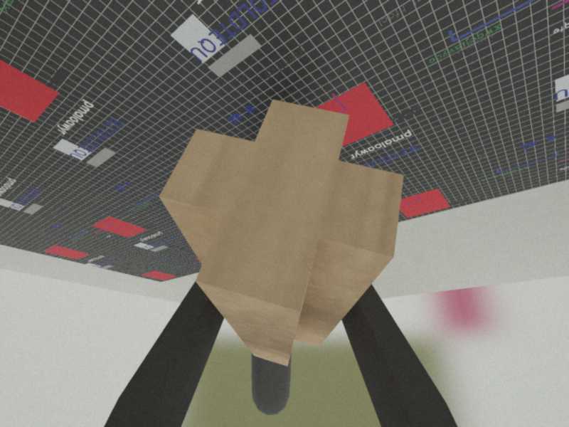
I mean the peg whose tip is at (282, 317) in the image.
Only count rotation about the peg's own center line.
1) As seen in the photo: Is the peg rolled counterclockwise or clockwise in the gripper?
clockwise
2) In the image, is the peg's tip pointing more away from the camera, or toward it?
away
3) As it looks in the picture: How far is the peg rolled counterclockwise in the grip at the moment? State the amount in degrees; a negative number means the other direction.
-15.2
